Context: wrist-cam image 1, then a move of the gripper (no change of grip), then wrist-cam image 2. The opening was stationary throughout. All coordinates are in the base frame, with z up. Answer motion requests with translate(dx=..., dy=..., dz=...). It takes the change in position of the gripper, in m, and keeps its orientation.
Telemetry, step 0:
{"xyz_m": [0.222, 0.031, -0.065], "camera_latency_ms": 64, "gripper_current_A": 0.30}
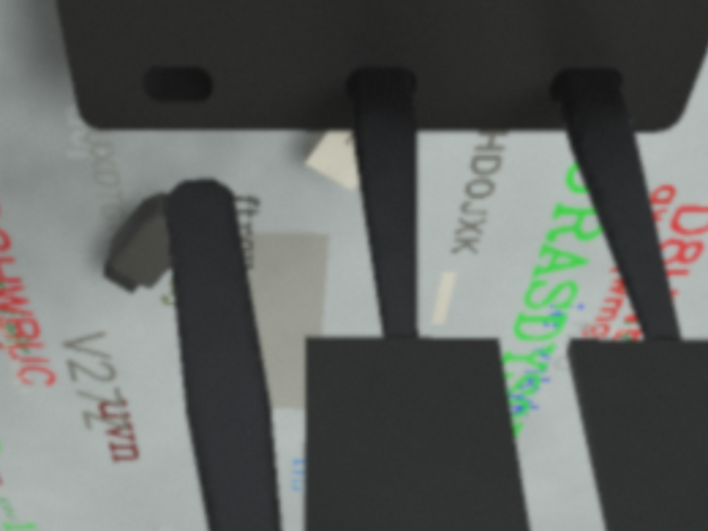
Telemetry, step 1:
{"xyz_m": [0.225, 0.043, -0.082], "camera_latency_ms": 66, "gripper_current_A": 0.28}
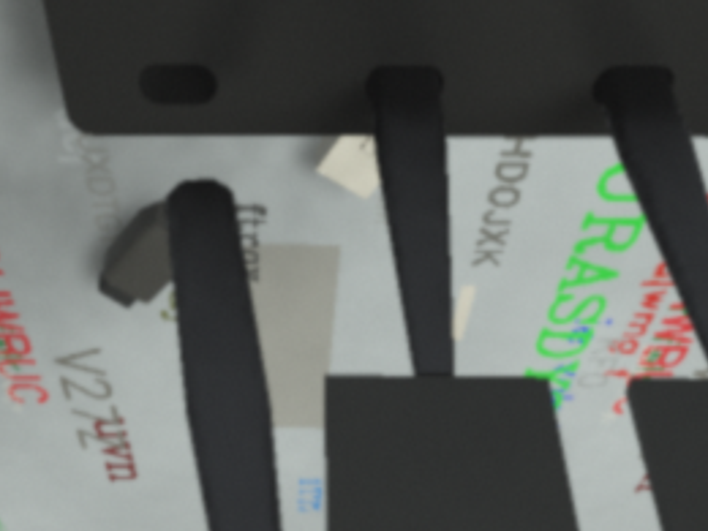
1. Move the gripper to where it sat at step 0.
translate(dx=-0.003, dy=-0.012, dz=0.017)
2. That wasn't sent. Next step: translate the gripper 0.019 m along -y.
translate(dx=0.000, dy=-0.019, dz=0.000)
